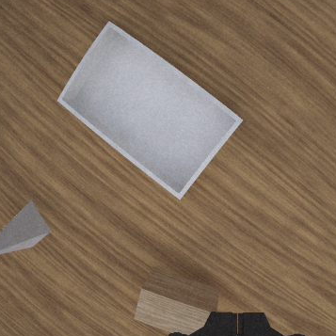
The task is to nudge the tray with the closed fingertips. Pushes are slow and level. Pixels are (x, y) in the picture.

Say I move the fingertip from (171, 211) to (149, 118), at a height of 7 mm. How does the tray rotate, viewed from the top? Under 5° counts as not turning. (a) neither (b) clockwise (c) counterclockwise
c
